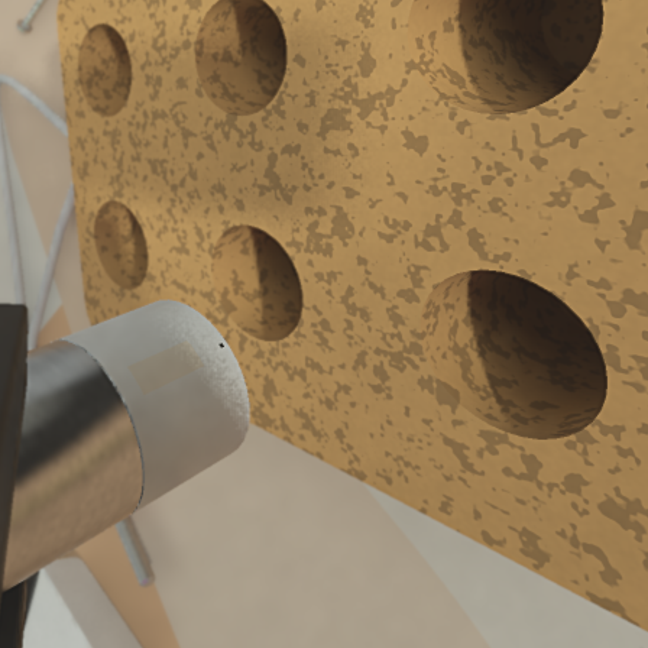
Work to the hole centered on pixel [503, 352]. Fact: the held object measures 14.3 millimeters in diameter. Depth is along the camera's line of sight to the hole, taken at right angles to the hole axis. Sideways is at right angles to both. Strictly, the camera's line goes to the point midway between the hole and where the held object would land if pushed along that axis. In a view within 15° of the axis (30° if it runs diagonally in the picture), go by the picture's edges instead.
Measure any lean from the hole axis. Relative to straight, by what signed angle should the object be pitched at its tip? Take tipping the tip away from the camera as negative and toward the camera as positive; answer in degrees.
+2°
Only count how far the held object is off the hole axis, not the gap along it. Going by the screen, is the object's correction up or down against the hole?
The correction is down on the screen.
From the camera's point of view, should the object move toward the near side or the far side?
Toward the near side.
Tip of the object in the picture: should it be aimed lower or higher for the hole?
lower
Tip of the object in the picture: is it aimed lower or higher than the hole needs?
higher
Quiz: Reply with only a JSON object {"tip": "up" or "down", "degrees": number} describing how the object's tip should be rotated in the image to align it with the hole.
{"tip": "down", "degrees": 3}
